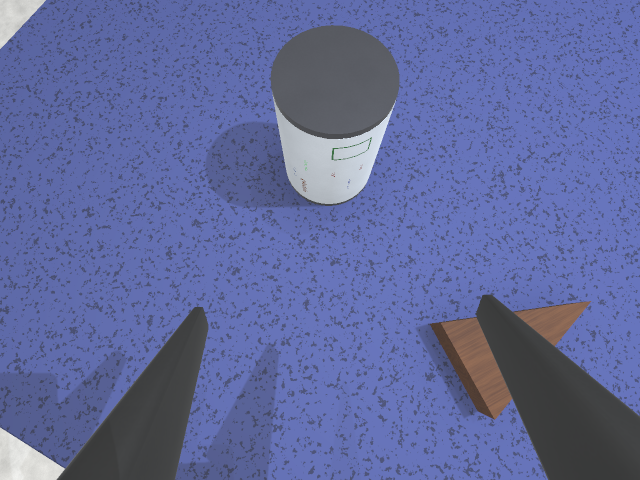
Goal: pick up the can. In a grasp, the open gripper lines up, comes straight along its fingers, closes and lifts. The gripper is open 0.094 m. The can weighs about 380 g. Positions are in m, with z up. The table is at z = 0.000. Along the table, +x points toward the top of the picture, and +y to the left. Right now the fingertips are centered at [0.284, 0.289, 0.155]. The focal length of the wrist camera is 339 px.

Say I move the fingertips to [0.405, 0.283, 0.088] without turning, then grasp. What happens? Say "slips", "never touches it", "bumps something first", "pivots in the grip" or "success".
success

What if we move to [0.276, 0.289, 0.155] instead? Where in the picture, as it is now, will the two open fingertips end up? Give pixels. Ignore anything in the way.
[203, 339] and [481, 326]

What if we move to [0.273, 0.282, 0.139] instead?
[235, 347] and [482, 336]

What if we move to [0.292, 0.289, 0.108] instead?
[238, 301] and [431, 293]

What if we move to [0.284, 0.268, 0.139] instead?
[272, 318] and [513, 307]

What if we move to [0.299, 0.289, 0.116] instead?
[235, 284] and [436, 276]

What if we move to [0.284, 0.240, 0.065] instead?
[334, 322] and [490, 315]

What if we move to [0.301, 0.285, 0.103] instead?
[249, 285] and [435, 278]

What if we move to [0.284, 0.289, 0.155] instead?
[205, 316] and [478, 304]
